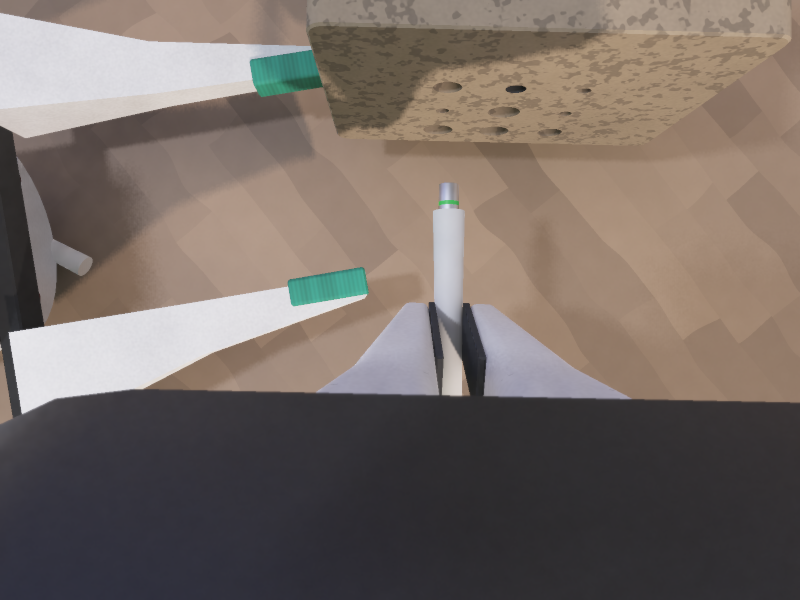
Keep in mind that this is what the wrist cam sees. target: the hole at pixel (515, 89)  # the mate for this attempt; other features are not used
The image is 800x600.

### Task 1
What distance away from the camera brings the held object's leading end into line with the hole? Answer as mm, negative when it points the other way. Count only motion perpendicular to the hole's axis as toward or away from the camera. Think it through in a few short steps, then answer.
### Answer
Leading end at (448, 184), hole at (515, 89)
Gap along the axis ≈ 22.1 mm
Pushed straight in, it lands at (450, 78)
Its miss has a component of 13.0 px nearer to the camera
Scale that way ≈ 1.83 px/mm
Offset = 13.0 / 1.83 = 7.1 mm
Final answer: 7.1

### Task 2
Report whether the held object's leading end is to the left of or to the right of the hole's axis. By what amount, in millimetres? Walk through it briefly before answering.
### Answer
Leading end at (448, 184), hole at (515, 89)
Gap along the axis ≈ 22.1 mm
Pushed straight in, it lands at (450, 78)
Its miss has a component of 65.1 px to the left
Scale that way ≈ 4.81 px/mm
Offset = 65.1 / 4.81 = 13.5 mm
Final answer: 13.5 mm left
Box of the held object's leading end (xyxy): [438, 182, 459, 186]
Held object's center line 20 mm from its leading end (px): (448, 282)
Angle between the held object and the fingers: 68°
